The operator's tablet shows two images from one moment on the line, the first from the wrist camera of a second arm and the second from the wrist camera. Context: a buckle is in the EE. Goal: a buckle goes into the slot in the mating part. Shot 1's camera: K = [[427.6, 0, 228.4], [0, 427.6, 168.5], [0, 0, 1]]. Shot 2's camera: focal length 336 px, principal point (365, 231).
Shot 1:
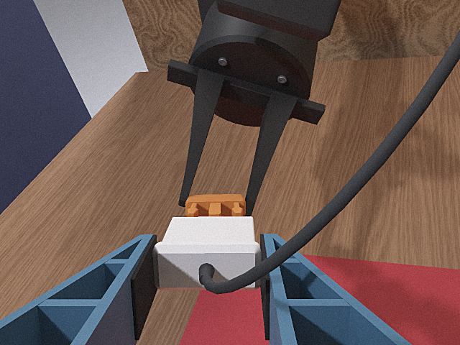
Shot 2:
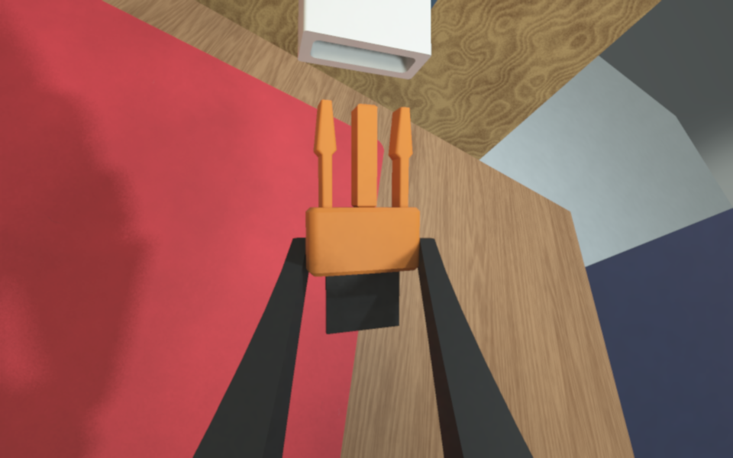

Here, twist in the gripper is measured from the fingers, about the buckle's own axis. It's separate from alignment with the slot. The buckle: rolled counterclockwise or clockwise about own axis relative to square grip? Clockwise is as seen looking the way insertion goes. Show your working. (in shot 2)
Across its tip, its midline runs from (319, 103) to (405, 110)
Square in the fingers, that would run from (318, 107) to (408, 107)
So it's rolled about 17° clockwise
Answer: Clockwise
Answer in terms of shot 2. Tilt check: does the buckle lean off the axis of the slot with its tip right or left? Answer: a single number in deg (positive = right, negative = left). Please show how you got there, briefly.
Tip at (363, 107)
30 mm back along its center line: (363, 232)
If it were straight, that would be at (363, 233)
The difference has a component of 0.0 px right
At about 4.18 px/mm, that's 0.0 / 4.18 = 0.0 mm
Its back end leans asin(0.0 / 30) = 0° that way
Answer: 0
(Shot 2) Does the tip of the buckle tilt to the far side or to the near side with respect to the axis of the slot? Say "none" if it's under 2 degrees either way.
Near side
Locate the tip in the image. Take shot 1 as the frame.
(214, 220)
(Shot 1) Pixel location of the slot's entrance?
(212, 232)
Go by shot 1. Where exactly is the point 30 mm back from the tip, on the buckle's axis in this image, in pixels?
(215, 206)
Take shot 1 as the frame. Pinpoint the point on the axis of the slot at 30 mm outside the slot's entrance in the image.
(216, 206)
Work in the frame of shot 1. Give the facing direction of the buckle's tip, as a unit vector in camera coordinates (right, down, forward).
[0.02, 0.10, -1.00]
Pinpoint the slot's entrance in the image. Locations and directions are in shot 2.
(363, 57)
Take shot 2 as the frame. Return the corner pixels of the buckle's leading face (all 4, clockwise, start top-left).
(321, 99), (410, 107), (400, 113), (317, 106)
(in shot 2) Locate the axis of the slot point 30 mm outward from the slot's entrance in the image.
(363, 181)
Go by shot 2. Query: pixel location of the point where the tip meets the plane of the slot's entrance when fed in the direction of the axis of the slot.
(364, 57)
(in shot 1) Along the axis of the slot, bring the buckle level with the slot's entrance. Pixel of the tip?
(212, 231)
